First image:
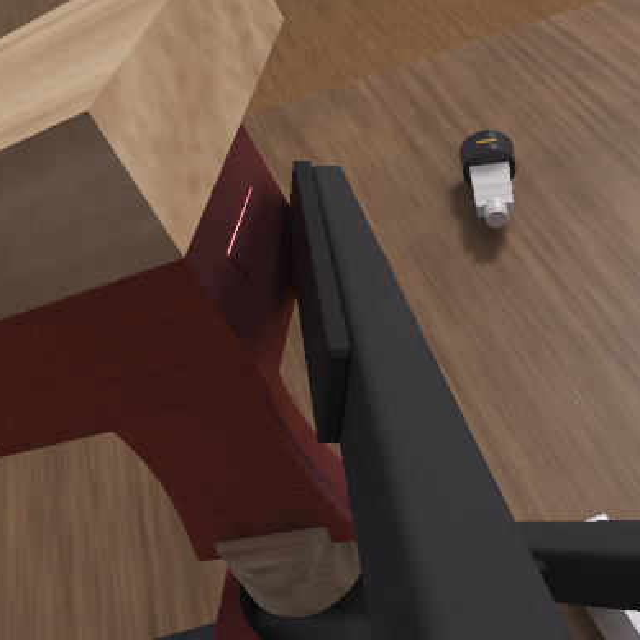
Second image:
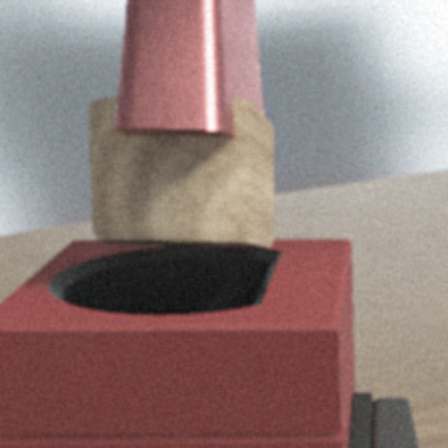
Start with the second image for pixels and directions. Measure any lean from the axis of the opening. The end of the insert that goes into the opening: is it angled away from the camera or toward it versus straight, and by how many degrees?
Toward the camera, 15°
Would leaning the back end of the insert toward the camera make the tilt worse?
No
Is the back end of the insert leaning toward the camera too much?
No
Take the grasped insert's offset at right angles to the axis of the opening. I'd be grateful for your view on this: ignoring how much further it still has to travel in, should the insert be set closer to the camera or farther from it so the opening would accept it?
closer
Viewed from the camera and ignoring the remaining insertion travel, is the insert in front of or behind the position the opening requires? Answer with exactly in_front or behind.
behind
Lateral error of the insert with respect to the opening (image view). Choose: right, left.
Right
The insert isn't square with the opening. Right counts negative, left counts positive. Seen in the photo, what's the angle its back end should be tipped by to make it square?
4°
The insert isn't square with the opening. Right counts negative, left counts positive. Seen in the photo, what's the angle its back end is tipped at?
-4°
